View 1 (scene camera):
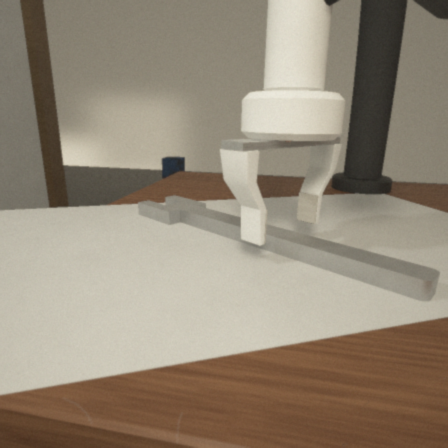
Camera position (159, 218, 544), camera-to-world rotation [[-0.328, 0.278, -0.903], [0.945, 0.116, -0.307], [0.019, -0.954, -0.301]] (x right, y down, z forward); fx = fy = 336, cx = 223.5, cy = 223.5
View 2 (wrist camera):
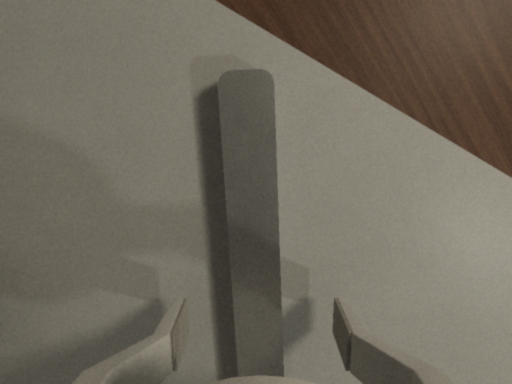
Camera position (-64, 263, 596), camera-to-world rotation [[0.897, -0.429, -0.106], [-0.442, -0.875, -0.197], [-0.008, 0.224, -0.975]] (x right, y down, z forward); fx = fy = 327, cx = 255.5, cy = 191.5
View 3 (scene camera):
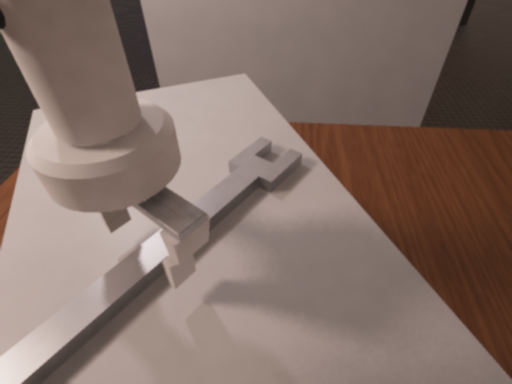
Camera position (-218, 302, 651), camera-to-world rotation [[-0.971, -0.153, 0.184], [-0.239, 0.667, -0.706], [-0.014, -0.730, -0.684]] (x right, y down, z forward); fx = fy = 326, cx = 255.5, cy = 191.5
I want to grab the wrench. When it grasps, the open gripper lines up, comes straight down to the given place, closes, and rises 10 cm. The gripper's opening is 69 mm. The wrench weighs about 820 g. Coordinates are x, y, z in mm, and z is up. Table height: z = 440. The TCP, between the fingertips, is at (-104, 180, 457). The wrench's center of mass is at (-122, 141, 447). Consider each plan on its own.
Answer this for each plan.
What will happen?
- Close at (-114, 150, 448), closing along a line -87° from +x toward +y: A finger hits the wrench on the way in.
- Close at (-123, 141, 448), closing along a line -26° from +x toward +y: It's held firmly, and lifts cleanly.
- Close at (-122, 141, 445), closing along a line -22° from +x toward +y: It's held firmly, and lifts cleanly.
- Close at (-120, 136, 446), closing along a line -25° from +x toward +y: It's held firmly, and lifts cleanly.
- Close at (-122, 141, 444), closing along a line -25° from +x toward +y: It's held firmly, and lifts cleanly.
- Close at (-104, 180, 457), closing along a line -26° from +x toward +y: The fingers miss it, and close on air.
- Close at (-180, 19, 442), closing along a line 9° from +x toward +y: A finger hits the wrench on the way in.
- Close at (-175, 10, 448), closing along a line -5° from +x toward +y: A finger catches its edge, and pushes it aside.
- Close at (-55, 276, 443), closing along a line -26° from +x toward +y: It swings in the fingers, since they grip too far from its center of mass.
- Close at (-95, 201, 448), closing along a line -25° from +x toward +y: It swings in the fingers, since they grip too far from its center of mass.
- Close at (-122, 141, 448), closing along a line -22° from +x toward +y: It's held firmly, and lifts cleanly.
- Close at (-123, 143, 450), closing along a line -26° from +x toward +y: It's held firmly, and lifts cleanly.
